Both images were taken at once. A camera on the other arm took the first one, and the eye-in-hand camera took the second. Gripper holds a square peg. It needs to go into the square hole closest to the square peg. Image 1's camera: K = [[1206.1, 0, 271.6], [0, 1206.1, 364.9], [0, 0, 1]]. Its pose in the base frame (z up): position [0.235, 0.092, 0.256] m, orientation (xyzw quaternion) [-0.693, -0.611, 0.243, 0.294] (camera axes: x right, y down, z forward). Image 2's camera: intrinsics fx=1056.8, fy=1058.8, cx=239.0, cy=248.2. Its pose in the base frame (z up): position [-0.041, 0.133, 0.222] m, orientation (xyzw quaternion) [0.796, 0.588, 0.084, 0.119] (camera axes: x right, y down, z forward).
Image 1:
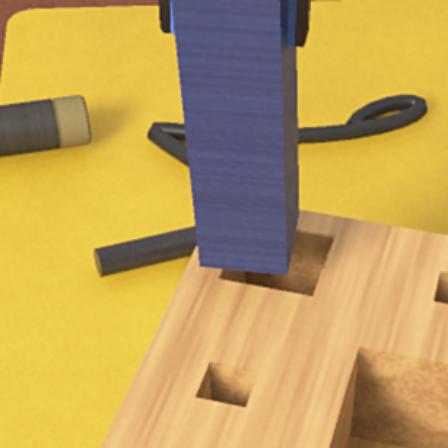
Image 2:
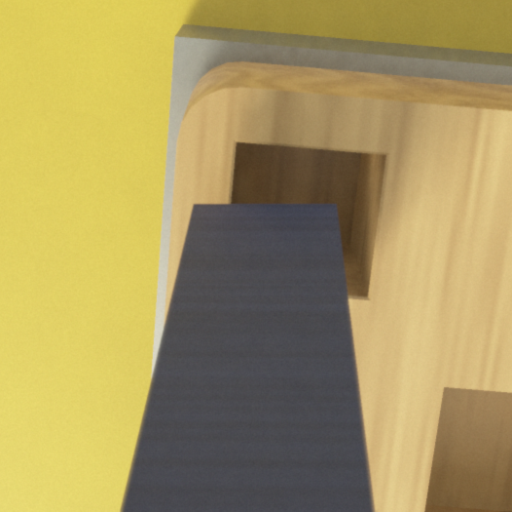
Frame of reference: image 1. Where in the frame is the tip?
(250, 239)

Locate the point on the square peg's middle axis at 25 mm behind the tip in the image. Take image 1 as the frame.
(245, 161)

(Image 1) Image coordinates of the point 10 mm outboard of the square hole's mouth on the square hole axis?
(279, 225)

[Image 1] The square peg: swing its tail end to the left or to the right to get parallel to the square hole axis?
Right

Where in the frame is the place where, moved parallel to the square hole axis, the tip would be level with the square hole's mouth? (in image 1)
(250, 266)

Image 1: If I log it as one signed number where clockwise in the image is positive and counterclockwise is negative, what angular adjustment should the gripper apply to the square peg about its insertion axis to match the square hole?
5.8°

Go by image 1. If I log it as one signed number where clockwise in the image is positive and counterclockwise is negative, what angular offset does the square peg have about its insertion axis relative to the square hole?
-5.8°

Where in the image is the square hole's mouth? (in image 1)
(278, 256)

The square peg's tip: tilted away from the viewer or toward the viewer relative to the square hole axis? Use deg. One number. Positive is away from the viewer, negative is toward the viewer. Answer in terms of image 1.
5.4

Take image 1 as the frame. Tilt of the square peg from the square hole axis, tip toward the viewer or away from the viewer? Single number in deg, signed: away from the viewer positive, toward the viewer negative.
5.4

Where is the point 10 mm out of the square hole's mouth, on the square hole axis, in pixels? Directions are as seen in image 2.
(307, 239)

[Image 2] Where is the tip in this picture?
(265, 269)

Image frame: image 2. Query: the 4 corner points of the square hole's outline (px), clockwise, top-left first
(236, 142), (386, 155), (368, 297), (223, 285)

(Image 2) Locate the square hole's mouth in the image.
(303, 221)

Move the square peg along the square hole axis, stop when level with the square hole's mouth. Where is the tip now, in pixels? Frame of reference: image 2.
(264, 252)

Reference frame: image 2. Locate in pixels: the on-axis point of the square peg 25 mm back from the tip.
(261, 346)

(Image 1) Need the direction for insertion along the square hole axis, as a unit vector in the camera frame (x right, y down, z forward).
[-0.02, 0.71, 0.71]

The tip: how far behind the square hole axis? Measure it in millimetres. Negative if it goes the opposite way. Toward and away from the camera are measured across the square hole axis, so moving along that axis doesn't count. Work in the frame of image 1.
-4

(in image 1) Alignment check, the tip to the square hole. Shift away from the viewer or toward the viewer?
Away

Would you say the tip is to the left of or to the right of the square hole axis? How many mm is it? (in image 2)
Left, 7 mm

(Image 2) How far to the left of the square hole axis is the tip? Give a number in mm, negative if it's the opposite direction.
7

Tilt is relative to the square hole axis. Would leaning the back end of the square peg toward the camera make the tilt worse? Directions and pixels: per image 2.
No

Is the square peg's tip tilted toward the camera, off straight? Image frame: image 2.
Yes.
